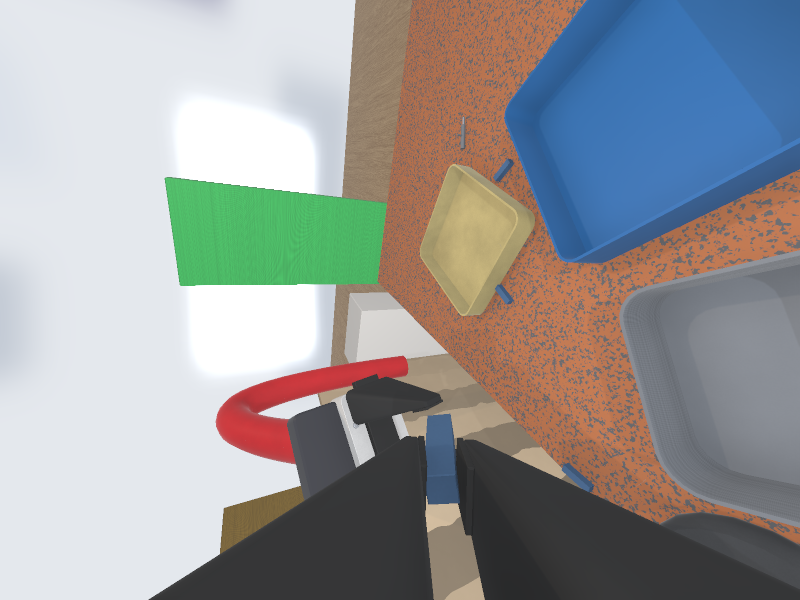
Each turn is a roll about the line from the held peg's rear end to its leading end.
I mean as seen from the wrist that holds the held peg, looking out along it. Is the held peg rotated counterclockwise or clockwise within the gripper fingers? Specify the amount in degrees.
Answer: Counterclockwise, 11.3°
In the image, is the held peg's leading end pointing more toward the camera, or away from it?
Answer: Away
